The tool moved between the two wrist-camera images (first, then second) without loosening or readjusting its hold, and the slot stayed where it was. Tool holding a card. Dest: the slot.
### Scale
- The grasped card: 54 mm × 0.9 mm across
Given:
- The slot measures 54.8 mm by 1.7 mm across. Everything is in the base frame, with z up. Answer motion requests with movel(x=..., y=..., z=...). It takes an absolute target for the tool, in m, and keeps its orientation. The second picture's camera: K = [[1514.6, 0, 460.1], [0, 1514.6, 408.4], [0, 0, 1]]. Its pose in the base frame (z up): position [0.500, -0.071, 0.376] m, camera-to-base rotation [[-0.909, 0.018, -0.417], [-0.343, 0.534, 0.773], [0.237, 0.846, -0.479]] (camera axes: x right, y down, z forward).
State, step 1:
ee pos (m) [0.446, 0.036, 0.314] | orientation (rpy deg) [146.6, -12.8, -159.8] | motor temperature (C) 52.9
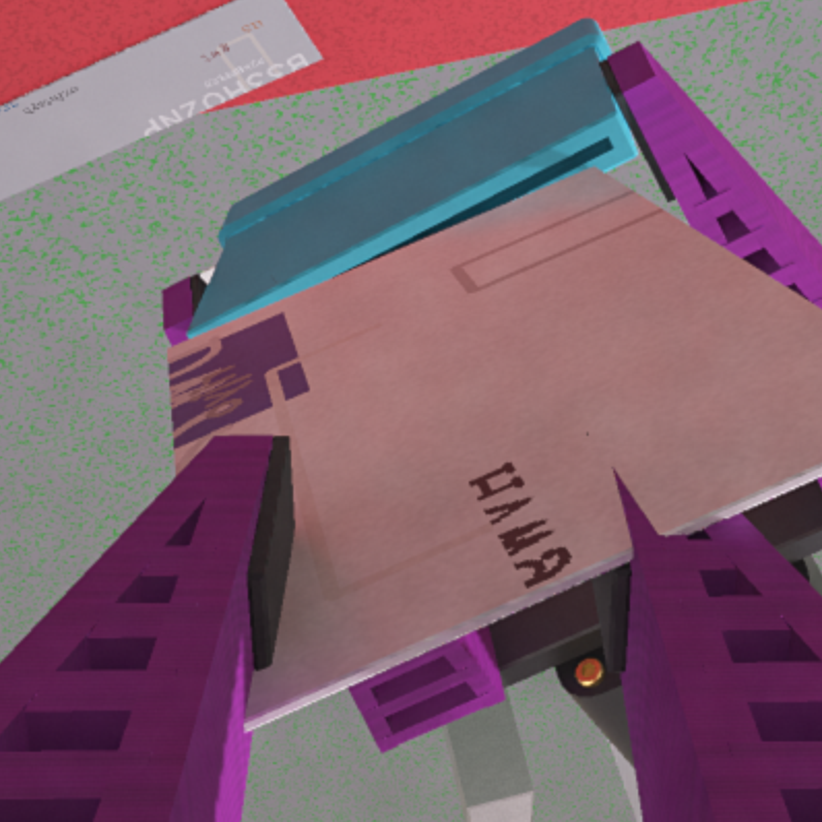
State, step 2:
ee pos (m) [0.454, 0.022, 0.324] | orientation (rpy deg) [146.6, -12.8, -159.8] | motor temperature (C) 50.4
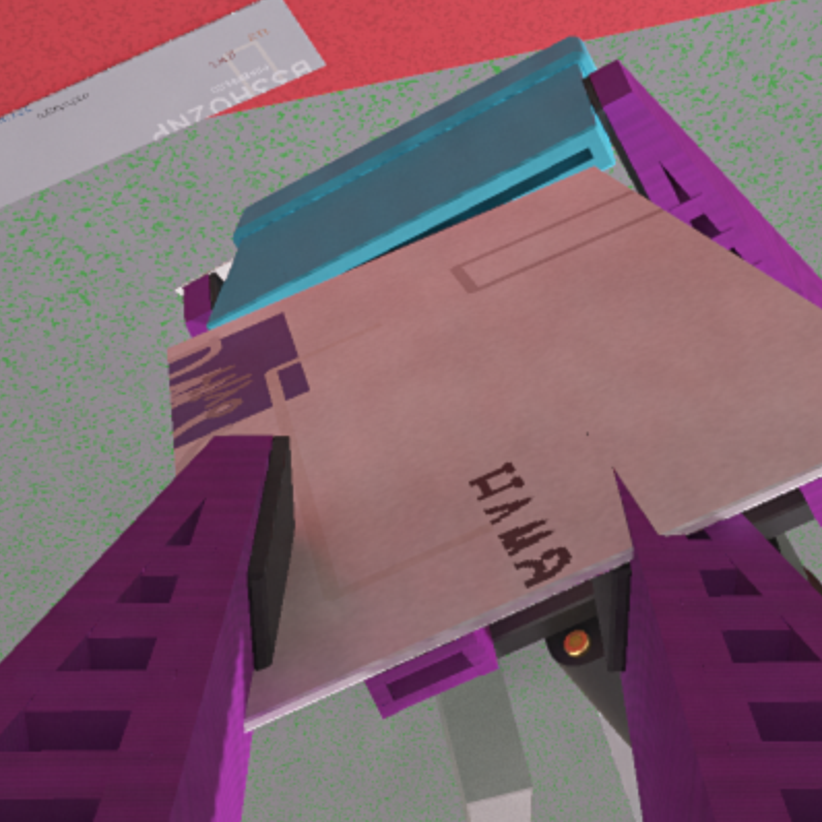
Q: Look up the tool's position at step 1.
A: [0.446, 0.036, 0.314]
